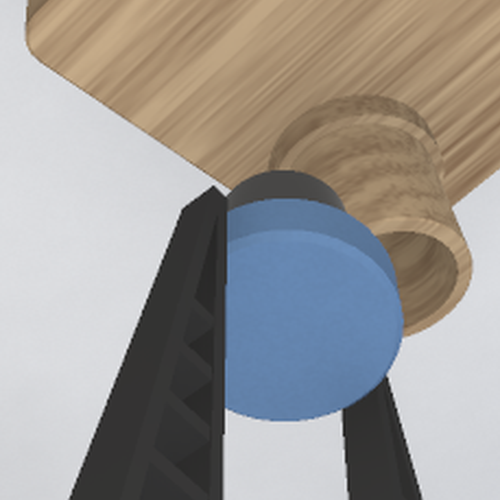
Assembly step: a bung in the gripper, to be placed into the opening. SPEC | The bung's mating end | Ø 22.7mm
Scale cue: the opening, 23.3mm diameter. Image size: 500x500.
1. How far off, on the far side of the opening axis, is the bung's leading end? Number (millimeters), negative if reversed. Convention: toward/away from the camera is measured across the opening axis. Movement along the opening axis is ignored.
-22.2

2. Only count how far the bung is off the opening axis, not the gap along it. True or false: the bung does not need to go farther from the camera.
False

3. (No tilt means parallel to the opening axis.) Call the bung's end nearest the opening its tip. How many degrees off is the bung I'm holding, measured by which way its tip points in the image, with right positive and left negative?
5°

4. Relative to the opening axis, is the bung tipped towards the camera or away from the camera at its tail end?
Towards

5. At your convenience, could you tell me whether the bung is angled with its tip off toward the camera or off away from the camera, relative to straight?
Away
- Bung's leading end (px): (282,227)
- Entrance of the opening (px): (390,283)
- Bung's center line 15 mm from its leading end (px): (284,287)
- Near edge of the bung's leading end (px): (266,171)
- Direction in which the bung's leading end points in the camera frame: [-0.01, -0.36, 0.93]
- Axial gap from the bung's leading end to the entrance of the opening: 3.5 mm
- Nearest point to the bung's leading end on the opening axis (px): (395,298)
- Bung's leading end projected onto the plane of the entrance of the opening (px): (278,212)
